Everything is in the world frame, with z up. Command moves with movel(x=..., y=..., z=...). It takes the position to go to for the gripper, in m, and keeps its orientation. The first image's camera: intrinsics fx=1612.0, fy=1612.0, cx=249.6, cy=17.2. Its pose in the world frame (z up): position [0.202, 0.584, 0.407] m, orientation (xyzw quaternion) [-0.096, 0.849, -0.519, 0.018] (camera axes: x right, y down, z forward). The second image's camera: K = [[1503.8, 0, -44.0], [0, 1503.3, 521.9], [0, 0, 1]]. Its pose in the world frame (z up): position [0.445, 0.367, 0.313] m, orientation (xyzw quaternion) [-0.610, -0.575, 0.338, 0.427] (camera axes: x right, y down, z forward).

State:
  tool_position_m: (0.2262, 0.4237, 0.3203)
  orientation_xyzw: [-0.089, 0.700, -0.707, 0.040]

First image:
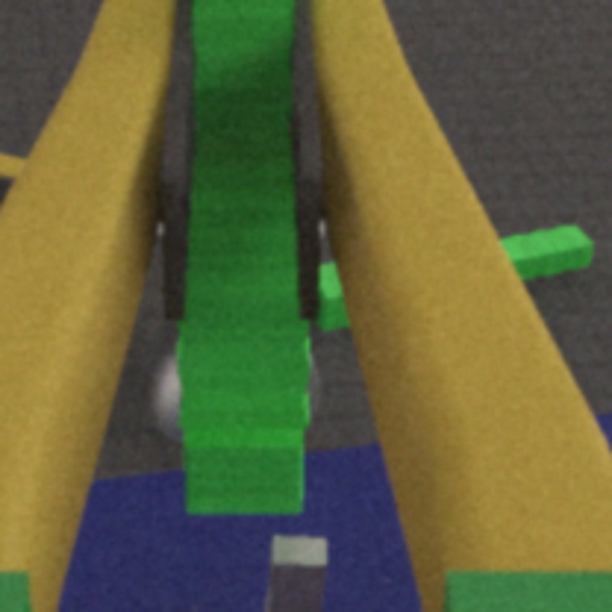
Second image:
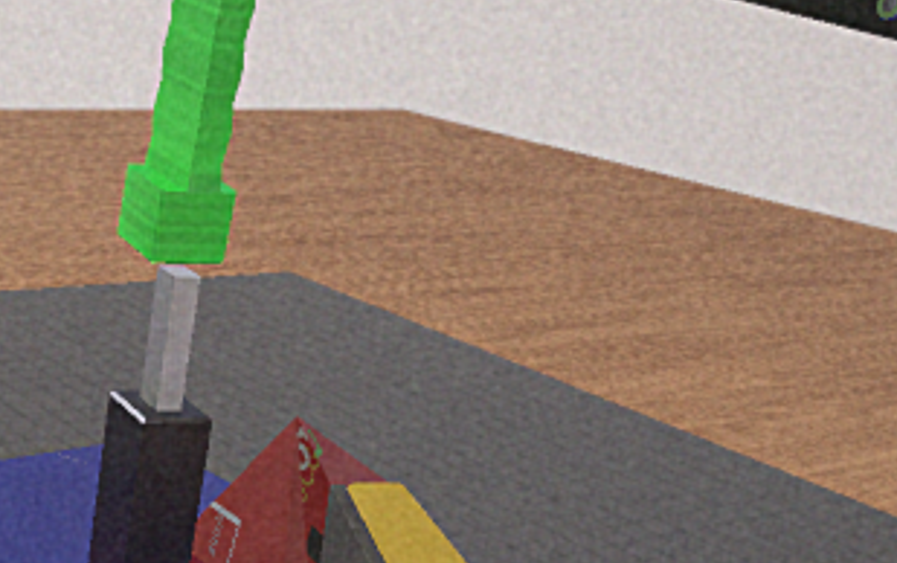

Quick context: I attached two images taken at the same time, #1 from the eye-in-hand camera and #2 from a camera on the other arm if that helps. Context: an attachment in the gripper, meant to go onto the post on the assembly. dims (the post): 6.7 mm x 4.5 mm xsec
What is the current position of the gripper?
(0.2262, 0.4237, 0.3203)

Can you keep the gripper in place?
movel(x=0.2262, y=0.4237, z=0.3203)
